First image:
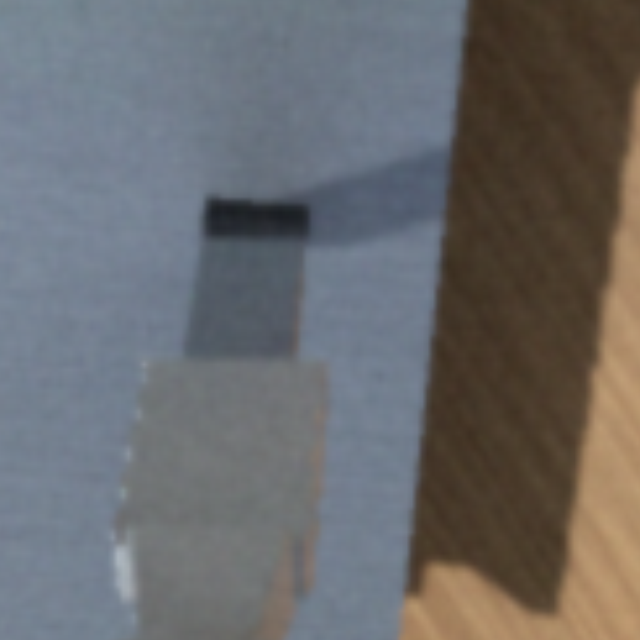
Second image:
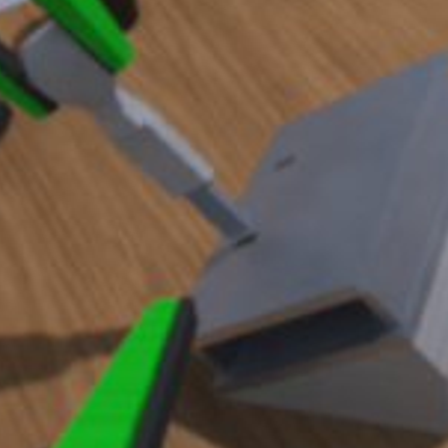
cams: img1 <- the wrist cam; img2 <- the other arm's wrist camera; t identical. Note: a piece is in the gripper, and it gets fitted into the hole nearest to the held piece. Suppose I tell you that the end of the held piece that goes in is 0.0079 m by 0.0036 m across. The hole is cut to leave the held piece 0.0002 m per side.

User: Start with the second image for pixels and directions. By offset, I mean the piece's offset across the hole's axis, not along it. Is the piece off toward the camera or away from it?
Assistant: away
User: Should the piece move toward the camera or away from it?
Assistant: toward
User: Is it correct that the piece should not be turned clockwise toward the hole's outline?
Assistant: No
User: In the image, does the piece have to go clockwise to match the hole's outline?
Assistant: Yes.
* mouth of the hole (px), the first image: (255, 223)
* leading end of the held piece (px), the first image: (253, 257)
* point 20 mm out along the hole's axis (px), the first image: (236, 365)
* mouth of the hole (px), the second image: (245, 240)
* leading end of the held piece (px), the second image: (241, 230)
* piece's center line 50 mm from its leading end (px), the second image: (99, 94)
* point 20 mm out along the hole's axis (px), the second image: (192, 190)
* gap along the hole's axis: 2.5 mm
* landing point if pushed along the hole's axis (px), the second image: (247, 236)
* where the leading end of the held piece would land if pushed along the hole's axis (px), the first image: (255, 240)
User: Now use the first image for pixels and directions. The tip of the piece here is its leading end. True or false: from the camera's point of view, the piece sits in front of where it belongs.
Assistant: False
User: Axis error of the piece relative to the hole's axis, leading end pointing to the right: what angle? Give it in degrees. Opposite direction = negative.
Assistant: 0.0
